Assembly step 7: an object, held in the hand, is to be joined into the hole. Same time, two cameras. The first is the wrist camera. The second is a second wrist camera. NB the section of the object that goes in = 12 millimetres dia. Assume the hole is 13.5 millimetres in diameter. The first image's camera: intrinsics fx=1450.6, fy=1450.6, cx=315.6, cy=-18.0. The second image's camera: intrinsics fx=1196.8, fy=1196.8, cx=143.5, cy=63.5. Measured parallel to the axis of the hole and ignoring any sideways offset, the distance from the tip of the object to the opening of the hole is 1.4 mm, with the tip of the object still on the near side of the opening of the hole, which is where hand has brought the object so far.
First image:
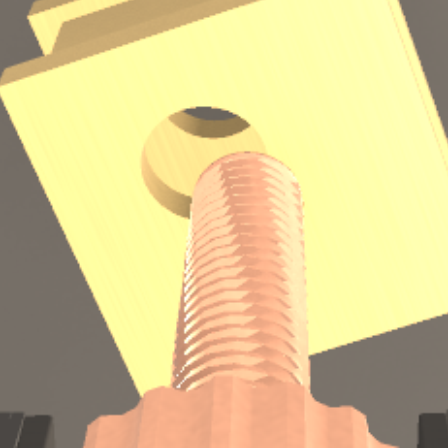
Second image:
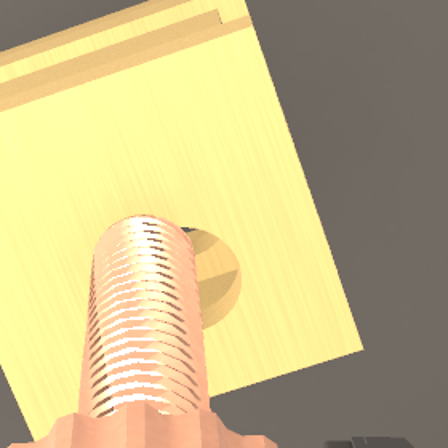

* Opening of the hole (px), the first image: [204, 164]
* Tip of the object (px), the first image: [247, 199]
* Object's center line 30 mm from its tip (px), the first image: [240, 369]
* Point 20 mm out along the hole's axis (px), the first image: [194, 265]
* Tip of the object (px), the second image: [143, 260]
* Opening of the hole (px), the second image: [183, 280]
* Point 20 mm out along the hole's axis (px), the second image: [189, 374]
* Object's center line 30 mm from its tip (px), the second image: [143, 411]
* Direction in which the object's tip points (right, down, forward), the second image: [0.00, -0.29, 0.96]
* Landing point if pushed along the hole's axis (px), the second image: [143, 254]
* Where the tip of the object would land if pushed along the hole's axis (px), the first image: [247, 192]

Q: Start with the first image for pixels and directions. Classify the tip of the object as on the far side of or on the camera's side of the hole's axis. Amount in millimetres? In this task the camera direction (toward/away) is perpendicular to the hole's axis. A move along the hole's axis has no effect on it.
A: Far side, 3.0 mm

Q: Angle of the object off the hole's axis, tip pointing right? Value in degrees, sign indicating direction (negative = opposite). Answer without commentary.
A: 0.0

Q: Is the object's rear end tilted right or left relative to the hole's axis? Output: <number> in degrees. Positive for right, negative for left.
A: 0.0

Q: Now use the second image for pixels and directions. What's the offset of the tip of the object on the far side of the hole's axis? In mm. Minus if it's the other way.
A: -3.5

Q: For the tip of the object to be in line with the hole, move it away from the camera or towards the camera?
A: Away
